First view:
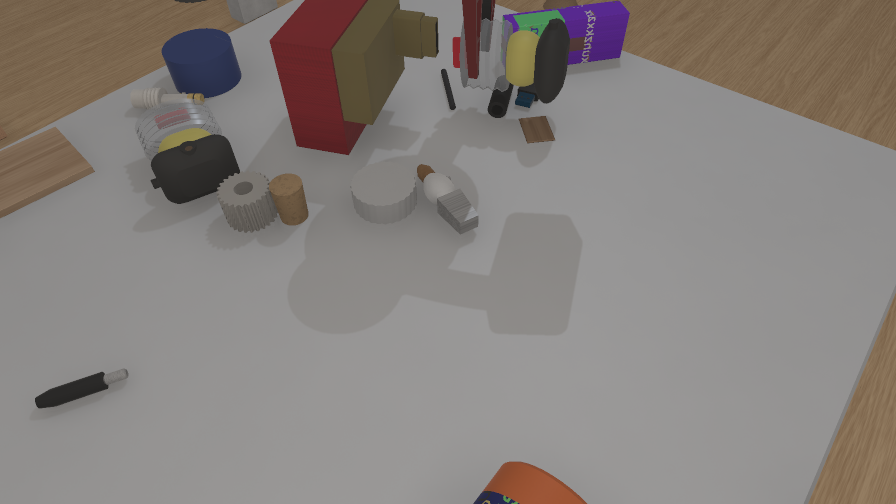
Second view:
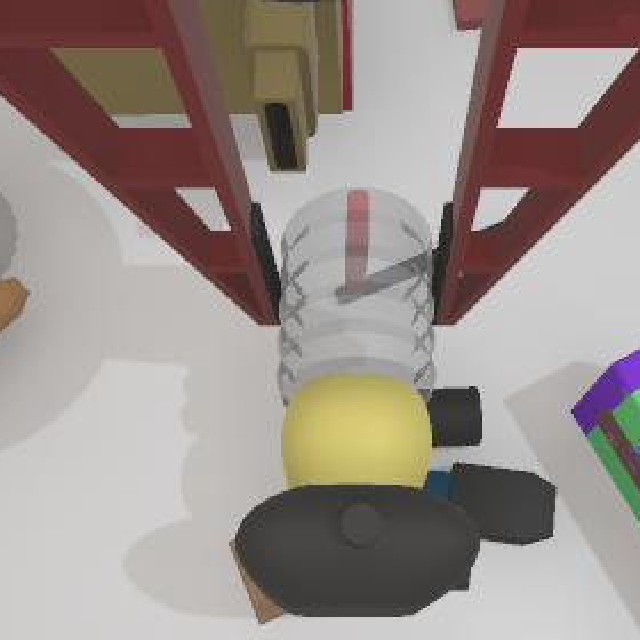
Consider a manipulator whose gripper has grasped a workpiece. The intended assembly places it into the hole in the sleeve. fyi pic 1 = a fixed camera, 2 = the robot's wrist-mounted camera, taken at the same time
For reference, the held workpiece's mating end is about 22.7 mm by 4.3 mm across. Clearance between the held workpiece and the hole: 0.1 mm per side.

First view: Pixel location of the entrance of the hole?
(436, 37)

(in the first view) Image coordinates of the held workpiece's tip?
(453, 52)

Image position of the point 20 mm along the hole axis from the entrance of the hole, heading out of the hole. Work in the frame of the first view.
(465, 41)

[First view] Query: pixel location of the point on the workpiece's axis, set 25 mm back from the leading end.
(487, 55)

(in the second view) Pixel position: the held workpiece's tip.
(356, 217)

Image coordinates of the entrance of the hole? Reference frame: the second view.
(281, 138)

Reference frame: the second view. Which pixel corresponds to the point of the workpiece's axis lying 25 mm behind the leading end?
(356, 326)

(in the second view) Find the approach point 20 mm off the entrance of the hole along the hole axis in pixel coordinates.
(278, 231)

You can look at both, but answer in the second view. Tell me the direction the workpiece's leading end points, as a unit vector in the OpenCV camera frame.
[0.00, -0.94, 0.34]

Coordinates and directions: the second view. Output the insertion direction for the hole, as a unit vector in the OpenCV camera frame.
[-0.01, -0.95, 0.30]

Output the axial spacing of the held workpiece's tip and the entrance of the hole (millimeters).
7.8

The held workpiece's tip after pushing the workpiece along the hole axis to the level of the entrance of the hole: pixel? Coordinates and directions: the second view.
(356, 184)

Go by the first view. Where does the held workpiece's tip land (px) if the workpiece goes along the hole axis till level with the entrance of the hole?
(443, 50)

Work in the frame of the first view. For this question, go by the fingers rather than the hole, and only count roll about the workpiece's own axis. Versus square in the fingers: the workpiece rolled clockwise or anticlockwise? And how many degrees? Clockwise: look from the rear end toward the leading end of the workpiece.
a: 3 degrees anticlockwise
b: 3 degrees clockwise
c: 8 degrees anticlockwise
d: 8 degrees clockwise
b

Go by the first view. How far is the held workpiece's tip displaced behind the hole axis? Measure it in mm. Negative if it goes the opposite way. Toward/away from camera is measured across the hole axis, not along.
21.5

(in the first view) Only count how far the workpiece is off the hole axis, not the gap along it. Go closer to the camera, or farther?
Closer.

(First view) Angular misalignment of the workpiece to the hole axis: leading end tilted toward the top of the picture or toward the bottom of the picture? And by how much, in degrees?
2 degrees down

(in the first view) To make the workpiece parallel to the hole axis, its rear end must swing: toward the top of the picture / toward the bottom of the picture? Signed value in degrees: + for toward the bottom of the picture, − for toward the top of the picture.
2

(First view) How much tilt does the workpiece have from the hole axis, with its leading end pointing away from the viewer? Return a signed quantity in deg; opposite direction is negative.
1

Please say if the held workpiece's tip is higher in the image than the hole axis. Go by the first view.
no

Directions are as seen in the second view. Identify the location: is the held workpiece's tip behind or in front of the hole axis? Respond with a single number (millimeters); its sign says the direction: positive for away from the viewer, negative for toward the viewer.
17.0
